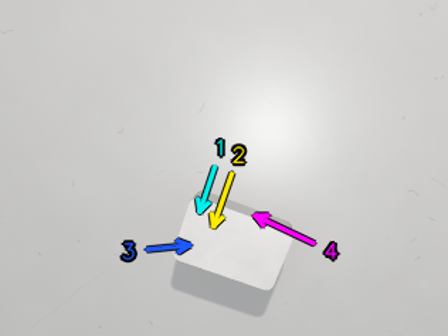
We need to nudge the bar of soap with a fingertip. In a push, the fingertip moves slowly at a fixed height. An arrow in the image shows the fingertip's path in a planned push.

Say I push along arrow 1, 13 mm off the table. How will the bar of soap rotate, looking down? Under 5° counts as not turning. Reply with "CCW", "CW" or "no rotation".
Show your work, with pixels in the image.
The push goes from [214, 167] to [199, 211].
In the image, it goes mostly down.
The center of mass is at [234, 240].
The push's line passes left of the center of mass.
Pushing down, left of the center of mass, turns it counterclockwise.
Answer: CCW
